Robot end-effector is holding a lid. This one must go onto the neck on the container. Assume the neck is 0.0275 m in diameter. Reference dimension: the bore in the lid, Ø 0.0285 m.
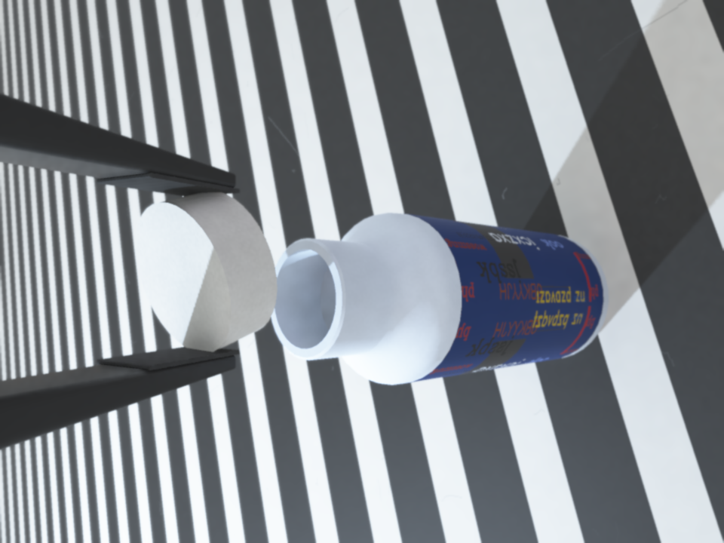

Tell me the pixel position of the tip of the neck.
x=303, y=298

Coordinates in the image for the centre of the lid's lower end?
x=227, y=263

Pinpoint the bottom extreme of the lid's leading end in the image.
x=244, y=332

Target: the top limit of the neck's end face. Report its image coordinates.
x=304, y=240

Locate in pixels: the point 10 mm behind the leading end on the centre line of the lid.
x=188, y=277

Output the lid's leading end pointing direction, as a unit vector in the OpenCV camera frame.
[0.64, -0.29, 0.71]

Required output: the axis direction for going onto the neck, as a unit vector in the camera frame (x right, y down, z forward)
[0.72, 0.02, 0.69]

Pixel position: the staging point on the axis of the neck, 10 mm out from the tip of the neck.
x=266, y=299

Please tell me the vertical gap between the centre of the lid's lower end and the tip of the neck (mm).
14.5

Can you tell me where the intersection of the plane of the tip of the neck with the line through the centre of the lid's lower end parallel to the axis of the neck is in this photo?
x=281, y=265

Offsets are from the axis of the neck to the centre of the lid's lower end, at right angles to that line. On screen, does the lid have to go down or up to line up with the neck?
Down

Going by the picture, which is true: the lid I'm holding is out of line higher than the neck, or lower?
higher

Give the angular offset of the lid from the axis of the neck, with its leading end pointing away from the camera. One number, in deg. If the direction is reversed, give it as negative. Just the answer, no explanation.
4

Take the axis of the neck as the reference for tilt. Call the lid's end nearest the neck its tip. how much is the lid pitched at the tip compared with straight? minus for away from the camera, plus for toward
-4°

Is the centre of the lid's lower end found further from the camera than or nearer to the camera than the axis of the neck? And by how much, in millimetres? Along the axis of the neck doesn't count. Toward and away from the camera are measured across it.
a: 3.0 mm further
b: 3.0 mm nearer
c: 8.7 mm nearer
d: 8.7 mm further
d

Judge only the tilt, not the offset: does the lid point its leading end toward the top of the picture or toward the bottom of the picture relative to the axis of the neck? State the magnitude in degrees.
18° up
